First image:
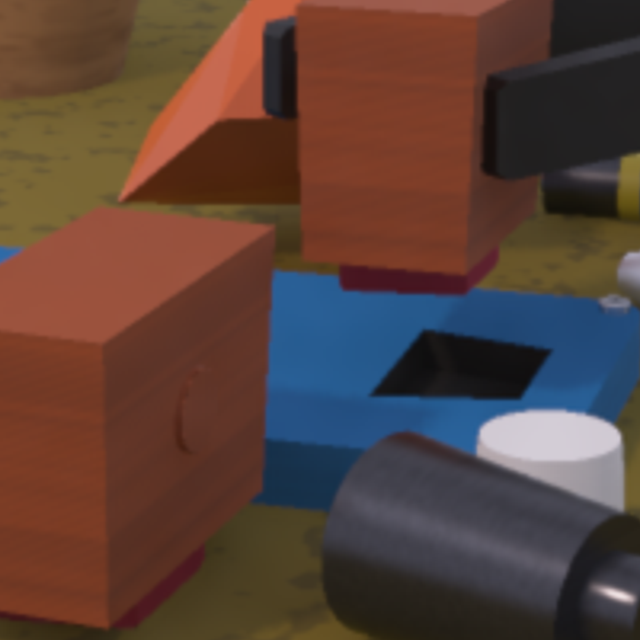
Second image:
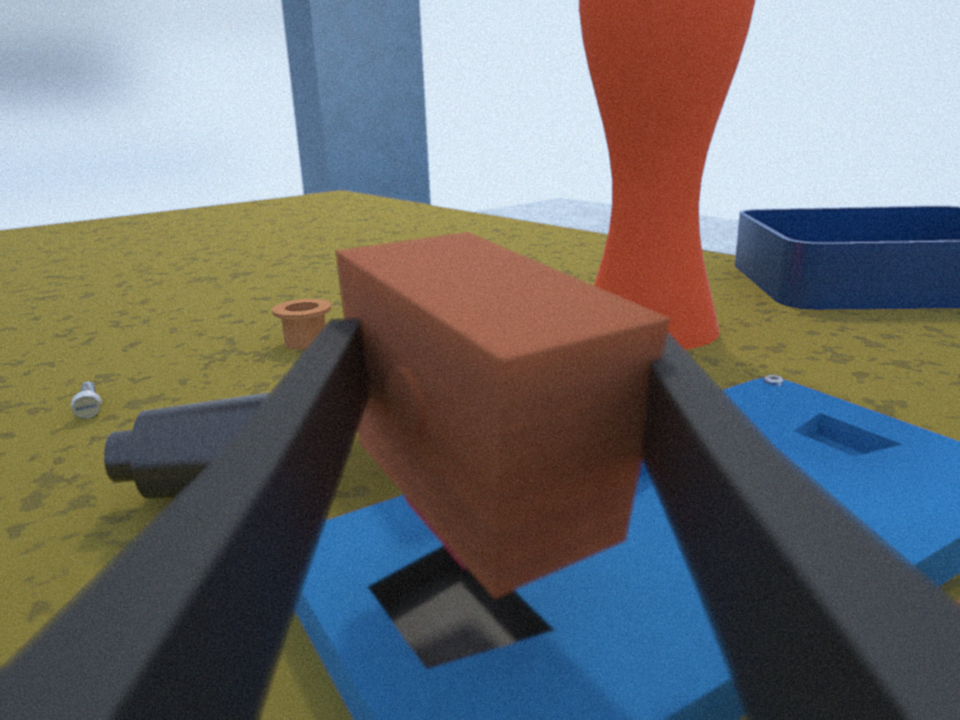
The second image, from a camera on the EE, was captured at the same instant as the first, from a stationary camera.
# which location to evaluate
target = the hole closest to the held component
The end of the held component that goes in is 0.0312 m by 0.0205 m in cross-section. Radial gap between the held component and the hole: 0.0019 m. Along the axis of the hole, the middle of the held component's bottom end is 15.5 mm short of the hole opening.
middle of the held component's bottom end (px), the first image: (423, 276)
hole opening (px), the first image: (466, 367)
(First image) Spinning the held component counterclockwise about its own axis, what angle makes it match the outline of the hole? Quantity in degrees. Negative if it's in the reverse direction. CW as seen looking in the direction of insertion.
0
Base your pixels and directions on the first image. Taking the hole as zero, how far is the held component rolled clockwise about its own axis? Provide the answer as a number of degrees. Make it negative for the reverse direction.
0
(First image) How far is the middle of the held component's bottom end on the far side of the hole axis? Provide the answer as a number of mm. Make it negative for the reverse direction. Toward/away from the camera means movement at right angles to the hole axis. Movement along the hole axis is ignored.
1.1
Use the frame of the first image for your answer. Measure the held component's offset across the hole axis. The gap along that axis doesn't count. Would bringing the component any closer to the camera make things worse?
No
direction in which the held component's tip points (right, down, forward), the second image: [-0.01, 0.92, 0.40]
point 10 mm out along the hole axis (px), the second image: (448, 557)
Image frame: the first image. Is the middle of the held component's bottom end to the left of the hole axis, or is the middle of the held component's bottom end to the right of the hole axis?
left
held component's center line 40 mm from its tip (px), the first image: (430, 40)
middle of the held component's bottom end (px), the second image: (478, 518)
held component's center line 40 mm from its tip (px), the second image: (480, 327)
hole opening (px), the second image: (450, 600)
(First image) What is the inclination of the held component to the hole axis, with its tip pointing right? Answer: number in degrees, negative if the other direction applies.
-1
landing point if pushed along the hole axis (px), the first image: (422, 365)
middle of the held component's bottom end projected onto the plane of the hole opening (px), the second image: (481, 585)
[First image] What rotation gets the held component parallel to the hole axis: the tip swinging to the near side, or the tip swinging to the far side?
far side
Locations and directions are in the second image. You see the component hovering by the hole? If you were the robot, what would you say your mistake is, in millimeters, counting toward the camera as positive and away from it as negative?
-4.2 mm
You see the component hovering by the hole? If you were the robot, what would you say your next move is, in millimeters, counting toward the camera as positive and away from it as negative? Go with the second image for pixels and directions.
+4.2 mm
